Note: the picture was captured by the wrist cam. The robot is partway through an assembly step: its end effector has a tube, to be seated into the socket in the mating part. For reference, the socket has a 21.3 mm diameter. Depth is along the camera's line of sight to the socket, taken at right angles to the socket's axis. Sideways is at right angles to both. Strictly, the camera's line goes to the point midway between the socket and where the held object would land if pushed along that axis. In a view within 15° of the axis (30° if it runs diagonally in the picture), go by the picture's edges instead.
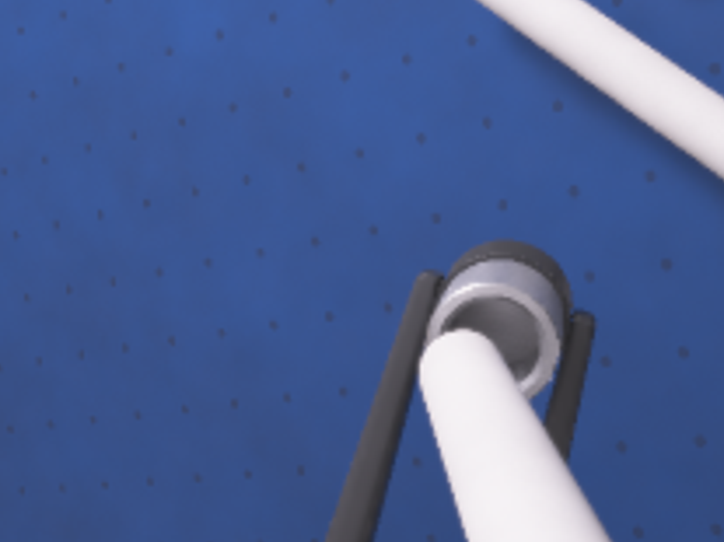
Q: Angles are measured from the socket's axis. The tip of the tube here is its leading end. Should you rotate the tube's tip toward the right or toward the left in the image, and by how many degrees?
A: Toward the right, 12°

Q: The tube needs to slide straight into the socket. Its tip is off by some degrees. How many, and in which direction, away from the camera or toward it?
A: 10 degrees, away from the camera.

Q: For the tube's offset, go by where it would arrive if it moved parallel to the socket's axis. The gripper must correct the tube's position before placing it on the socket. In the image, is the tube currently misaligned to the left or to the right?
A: To the left

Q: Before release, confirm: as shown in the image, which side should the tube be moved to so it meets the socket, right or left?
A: Right

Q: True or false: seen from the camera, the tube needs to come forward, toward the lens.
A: True

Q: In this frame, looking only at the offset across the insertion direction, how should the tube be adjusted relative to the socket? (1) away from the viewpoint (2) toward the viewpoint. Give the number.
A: 2

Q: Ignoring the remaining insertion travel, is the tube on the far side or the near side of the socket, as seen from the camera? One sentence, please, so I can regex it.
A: It is on the far side.
